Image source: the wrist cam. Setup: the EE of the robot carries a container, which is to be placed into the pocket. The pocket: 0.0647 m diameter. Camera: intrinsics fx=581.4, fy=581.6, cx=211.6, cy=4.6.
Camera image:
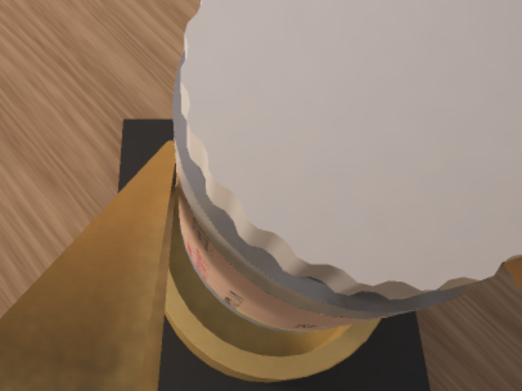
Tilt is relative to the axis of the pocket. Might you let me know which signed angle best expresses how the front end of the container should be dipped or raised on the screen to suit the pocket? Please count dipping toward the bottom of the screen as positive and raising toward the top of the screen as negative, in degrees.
+3°
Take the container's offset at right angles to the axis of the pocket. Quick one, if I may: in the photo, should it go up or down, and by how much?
Down, 1.1 mm
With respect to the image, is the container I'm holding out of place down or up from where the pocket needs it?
up
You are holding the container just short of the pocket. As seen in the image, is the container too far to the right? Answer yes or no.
Yes
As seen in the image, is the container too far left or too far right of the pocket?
Too far right
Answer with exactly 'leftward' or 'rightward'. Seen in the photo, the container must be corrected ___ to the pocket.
leftward
